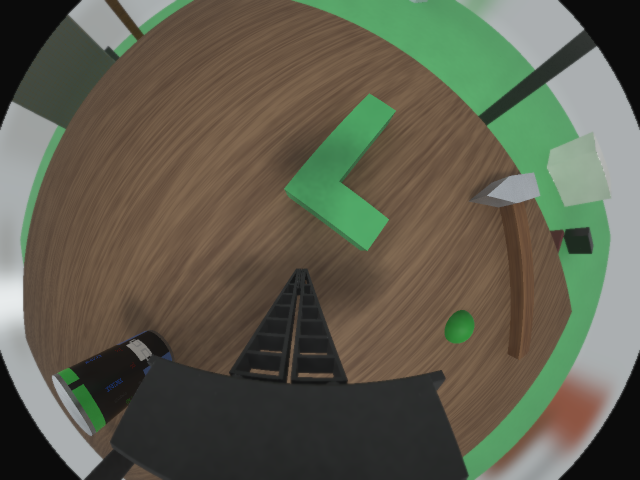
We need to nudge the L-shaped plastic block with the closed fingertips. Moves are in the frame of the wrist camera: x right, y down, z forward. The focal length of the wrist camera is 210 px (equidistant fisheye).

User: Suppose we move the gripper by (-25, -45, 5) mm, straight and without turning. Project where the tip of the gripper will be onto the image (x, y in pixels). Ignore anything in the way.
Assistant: (271, 214)

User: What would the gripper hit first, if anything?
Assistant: Nothing

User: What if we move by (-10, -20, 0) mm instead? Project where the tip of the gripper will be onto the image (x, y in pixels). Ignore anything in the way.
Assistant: (289, 246)
